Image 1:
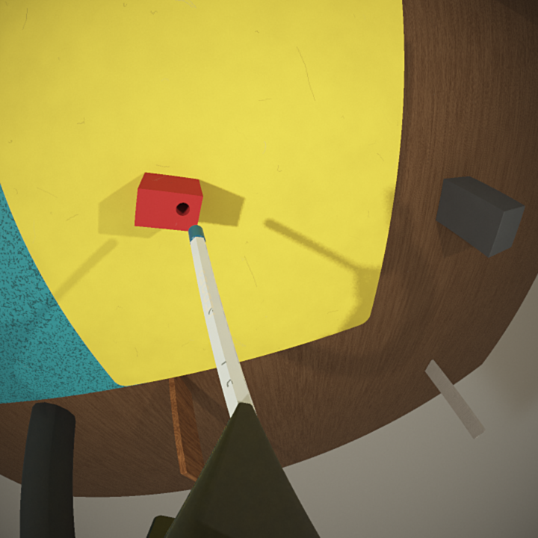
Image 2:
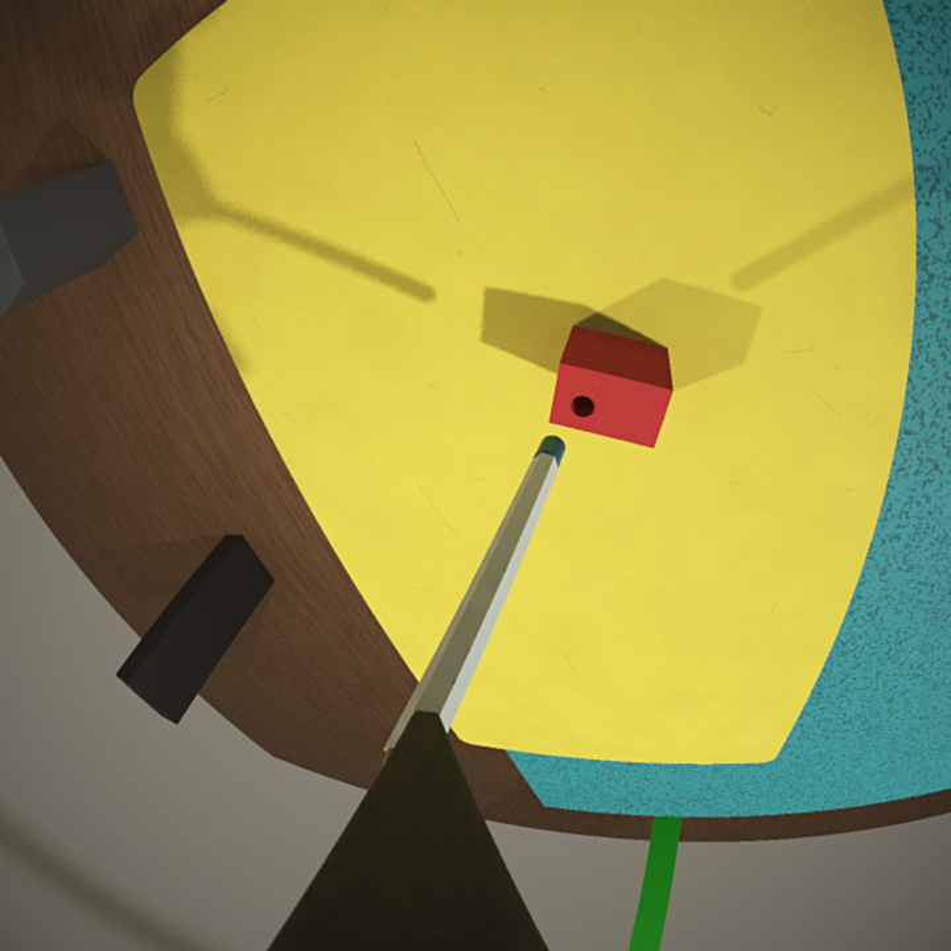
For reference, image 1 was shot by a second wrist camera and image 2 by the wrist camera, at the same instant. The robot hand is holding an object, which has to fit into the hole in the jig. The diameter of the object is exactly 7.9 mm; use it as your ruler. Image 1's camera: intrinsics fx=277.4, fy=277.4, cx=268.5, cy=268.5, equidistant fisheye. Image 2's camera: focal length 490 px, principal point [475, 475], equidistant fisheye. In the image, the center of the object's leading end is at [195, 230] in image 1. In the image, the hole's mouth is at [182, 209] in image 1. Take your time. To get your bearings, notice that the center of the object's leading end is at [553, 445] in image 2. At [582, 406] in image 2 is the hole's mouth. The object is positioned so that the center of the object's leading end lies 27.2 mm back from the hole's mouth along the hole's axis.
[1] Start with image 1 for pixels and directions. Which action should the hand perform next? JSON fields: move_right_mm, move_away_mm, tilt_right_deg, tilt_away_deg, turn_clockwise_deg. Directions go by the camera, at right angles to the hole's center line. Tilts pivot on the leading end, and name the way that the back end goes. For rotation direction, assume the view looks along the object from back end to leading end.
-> {"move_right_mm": -5.7, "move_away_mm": -1.7, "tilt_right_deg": -2, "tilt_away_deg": -6, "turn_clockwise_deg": 0}
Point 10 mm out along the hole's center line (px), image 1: [183, 215]
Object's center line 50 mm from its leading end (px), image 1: [211, 299]
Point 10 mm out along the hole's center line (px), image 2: [579, 421]
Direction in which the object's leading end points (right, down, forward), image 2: [0.33, -0.51, 0.79]
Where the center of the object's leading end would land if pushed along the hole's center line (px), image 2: [566, 402]
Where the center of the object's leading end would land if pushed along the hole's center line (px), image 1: [192, 210]
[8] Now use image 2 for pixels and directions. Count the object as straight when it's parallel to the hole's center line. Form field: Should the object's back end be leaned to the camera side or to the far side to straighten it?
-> The back end should be leaned 5° to the far side.
